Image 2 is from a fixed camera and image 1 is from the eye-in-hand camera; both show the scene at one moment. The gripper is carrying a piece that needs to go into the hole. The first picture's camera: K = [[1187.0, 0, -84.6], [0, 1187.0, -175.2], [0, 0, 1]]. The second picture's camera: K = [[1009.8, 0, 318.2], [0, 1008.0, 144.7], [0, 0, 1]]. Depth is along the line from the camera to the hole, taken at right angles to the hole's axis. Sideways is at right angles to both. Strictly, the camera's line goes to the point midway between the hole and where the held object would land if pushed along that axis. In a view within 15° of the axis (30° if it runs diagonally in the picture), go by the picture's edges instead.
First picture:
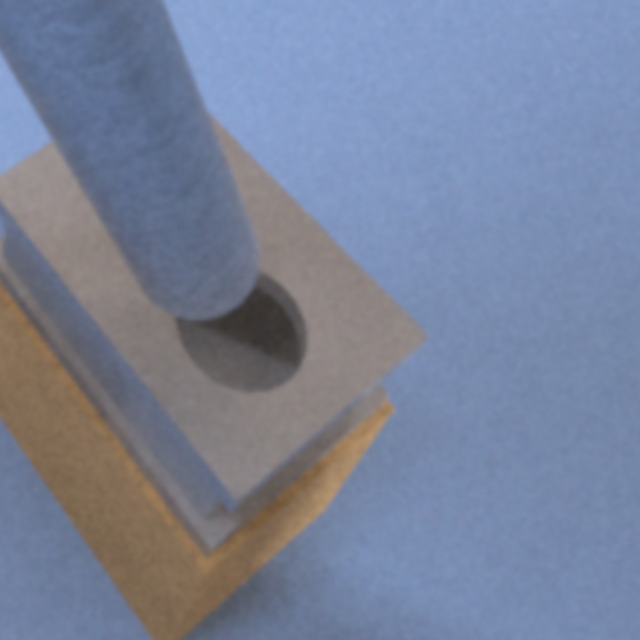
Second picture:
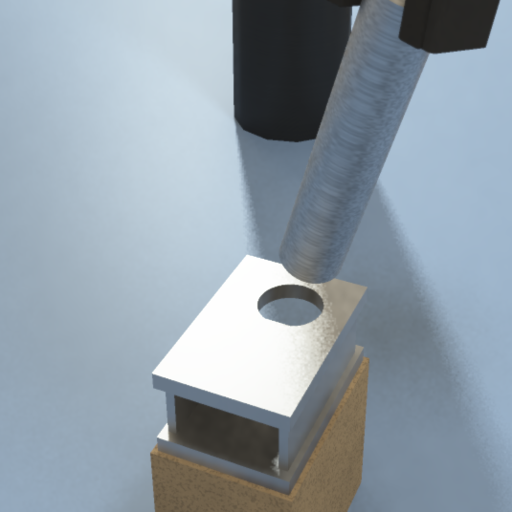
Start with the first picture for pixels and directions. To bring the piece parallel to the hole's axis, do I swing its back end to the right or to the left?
Right

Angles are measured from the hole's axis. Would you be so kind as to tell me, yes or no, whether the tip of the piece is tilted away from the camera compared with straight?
Yes

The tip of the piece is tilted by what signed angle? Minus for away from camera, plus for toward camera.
-11°
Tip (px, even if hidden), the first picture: [197, 260]
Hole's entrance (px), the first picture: [241, 326]
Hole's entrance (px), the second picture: [290, 304]
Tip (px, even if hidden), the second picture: [309, 261]
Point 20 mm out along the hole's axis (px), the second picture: [291, 254]
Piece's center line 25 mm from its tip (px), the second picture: [328, 208]
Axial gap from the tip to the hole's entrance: 24.3 mm
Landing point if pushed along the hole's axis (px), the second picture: [307, 323]
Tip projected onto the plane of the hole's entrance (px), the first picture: [177, 325]
